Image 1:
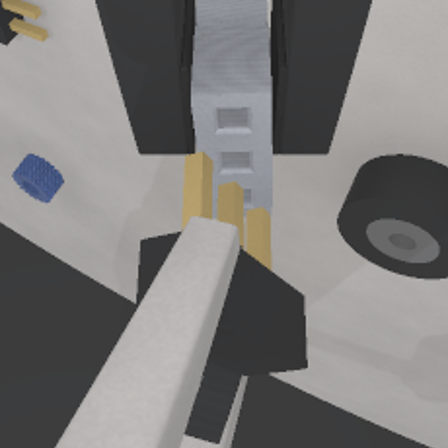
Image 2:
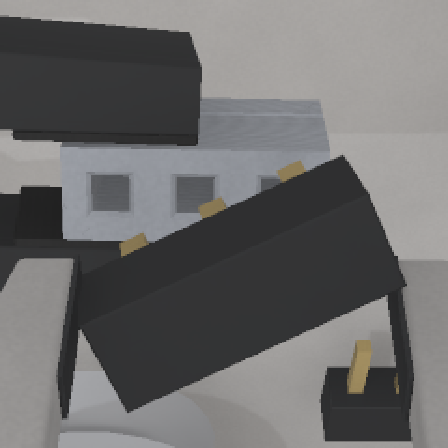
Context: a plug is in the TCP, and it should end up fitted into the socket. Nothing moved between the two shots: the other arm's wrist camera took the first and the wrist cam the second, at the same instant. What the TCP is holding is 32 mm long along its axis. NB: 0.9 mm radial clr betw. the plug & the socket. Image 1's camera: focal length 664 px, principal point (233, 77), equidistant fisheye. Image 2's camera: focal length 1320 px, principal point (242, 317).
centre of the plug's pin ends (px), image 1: (230, 187)
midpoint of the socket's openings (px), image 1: (235, 163)
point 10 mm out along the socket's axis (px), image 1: (235, 207)
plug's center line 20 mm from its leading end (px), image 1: (230, 287)
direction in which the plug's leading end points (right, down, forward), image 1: [0.00, -0.79, 0.61]
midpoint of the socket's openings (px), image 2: (195, 196)
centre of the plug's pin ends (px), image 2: (215, 212)
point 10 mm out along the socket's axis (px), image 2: (192, 221)
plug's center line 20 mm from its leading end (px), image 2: (232, 267)
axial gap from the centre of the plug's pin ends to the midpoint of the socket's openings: 3.6 mm
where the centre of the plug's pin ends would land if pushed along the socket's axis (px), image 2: (215, 203)
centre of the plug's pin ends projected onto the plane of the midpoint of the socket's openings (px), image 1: (230, 172)

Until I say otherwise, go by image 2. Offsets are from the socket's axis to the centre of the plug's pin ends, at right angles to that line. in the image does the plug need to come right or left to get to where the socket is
left

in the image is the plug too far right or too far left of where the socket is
too far right

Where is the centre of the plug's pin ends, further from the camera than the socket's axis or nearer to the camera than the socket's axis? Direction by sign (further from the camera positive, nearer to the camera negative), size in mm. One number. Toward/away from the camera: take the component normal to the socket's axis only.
+0.9

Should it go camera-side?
Yes.

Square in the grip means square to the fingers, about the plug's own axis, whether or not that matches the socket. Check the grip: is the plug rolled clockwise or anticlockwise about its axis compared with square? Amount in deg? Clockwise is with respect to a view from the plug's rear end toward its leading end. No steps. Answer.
24 deg anticlockwise

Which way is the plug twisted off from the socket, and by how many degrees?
Counterclockwise, 25°

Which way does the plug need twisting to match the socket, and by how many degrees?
Clockwise, 25°

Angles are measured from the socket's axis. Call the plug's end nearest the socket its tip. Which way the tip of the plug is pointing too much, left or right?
It points too much to the left.

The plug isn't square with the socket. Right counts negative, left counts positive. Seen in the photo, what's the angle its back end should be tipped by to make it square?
7°
